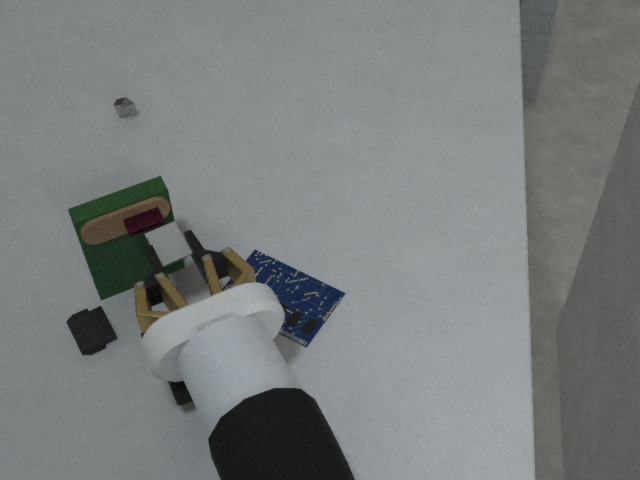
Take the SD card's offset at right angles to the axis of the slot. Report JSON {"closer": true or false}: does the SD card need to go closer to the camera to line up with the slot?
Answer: {"closer": false}
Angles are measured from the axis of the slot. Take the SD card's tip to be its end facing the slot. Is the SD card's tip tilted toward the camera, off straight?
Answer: Yes.
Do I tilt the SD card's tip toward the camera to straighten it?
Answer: No.
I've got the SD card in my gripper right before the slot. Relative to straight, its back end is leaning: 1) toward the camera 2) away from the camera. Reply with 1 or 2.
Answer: 2
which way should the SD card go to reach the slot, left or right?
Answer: left
